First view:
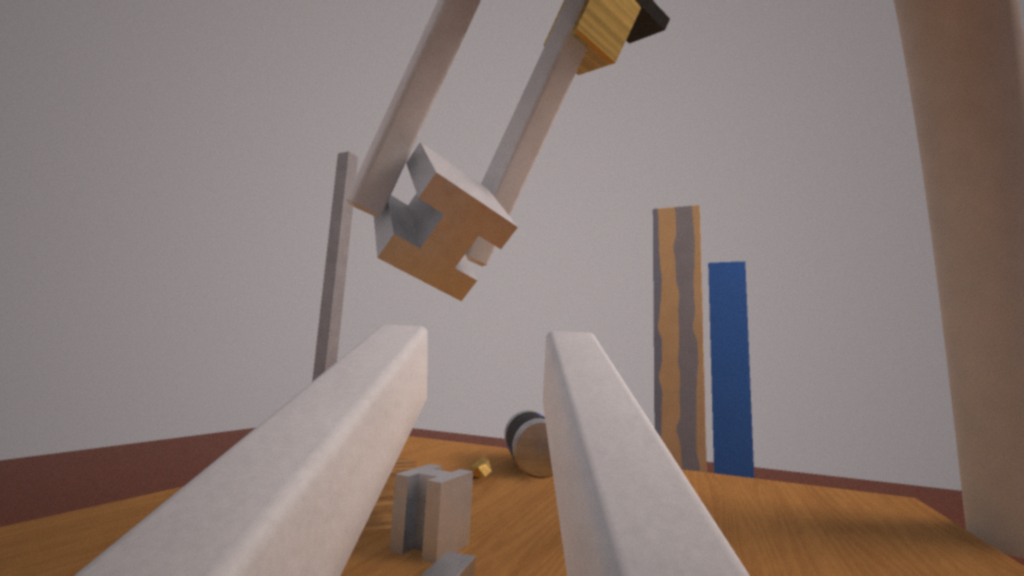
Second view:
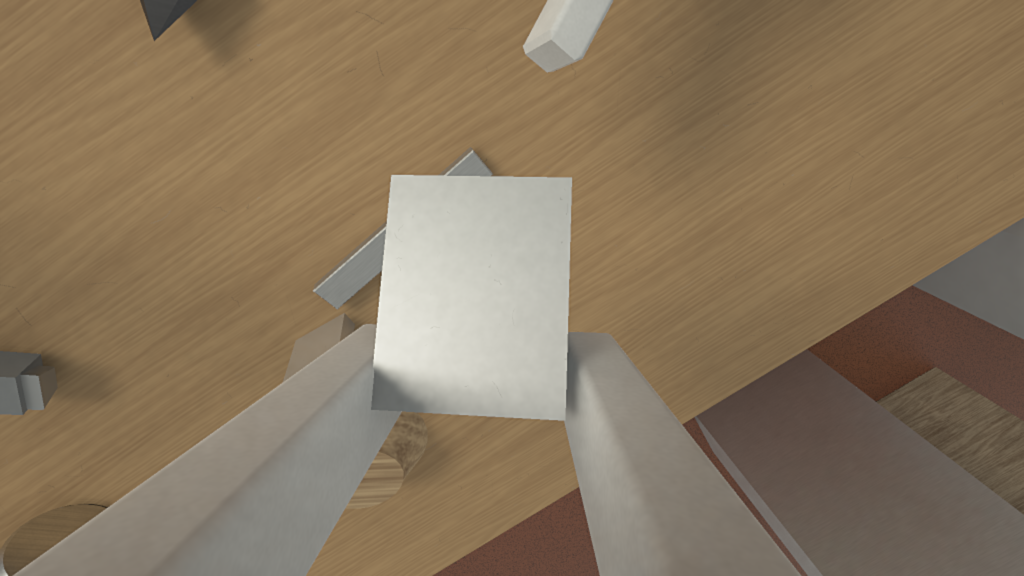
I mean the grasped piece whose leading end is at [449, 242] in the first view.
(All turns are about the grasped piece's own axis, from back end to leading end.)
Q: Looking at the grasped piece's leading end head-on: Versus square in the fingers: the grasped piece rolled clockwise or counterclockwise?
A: clockwise
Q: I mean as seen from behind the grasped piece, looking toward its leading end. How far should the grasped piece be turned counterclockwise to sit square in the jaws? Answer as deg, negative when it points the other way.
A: -5
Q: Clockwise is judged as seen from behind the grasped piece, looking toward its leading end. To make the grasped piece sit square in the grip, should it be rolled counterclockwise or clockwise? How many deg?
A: 5° clockwise
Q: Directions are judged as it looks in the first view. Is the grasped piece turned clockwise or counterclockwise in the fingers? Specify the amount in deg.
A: 5° clockwise
